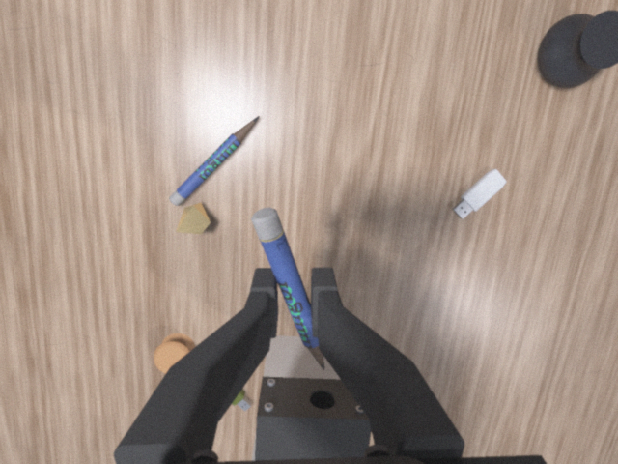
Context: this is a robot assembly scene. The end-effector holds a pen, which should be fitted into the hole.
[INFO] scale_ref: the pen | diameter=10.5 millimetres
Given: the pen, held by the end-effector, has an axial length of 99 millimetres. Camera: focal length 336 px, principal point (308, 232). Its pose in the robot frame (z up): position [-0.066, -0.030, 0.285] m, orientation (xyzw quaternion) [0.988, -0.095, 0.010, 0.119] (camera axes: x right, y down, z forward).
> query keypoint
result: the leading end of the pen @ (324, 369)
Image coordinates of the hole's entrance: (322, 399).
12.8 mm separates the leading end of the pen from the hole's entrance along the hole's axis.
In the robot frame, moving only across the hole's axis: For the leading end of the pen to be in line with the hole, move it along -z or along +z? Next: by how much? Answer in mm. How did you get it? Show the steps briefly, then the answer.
Move right ≈ 0.7 mm, along [0.96, -0.25, 0.15]
Move to the far side ≈ -7.0 mm, along [0.14, -0.04, -0.99]
z: 0.7 × 0.15 + -7.0 × -0.99 = 7.0 mm
Final answer: +z, 7.0 mm

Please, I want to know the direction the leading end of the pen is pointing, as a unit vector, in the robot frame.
[0.10, -0.95, -0.30]

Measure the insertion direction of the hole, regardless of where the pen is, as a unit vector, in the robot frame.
[-0.26, -0.97, 0.00]

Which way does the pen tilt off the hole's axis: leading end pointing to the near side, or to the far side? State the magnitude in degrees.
far side, 21°

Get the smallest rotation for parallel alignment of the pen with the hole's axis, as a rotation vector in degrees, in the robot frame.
[-17, 5, -20]

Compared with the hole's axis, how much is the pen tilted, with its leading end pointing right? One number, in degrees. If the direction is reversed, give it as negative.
17

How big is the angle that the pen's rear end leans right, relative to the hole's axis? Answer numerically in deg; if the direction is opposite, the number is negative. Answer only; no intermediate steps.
-17

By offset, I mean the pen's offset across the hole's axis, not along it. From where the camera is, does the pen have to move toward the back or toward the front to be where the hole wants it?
front

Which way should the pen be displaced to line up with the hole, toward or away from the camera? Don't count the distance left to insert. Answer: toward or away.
toward
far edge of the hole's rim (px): (323, 390)
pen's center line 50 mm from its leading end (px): (298, 303)
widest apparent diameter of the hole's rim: 25 px
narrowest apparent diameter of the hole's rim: 17 px
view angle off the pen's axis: 37°
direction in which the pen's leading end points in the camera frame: [0.26, 0.82, 0.52]
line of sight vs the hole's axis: 51°
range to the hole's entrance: 19.8 cm
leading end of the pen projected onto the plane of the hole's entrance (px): (322, 389)
